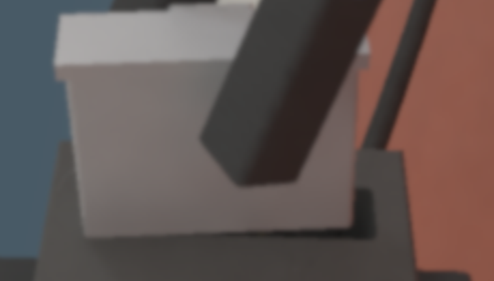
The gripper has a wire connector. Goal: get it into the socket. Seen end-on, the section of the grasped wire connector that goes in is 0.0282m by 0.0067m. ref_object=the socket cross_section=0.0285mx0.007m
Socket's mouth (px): (243,209)
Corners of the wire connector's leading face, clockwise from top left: (87,190), (345,180), (352,228), (83,239)
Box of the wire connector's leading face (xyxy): [83, 180, 352, 239]
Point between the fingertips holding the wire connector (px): (193,100)
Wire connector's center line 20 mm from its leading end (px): (213,70)
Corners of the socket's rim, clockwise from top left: (114,180), (373,187), (377,240), (108,232)

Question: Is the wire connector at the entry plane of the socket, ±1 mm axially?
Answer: Yes
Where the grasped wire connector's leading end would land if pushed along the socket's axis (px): (217,213)

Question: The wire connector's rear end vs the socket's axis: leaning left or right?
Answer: Left

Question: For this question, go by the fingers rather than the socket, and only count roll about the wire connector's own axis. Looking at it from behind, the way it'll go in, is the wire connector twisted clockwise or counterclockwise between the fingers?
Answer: clockwise

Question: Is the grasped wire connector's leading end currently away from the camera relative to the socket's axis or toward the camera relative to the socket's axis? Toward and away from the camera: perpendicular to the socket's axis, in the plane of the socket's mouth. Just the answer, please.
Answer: Toward

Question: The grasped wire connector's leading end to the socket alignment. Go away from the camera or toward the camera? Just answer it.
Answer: Away

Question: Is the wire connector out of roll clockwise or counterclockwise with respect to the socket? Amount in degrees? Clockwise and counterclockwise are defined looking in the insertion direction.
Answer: Counterclockwise, 3°

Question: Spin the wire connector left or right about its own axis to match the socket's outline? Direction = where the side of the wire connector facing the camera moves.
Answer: Left

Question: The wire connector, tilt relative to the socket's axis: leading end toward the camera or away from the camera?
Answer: Toward
